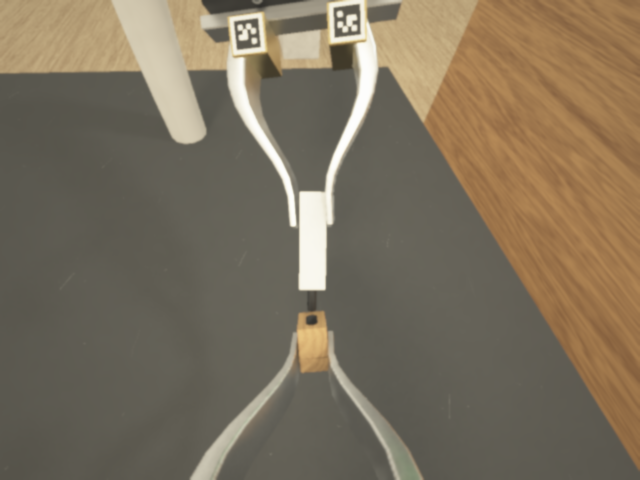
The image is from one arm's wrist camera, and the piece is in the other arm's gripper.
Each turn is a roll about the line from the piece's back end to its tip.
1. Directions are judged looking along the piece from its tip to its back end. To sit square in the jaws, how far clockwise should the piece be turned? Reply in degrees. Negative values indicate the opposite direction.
-9
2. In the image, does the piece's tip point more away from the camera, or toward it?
away
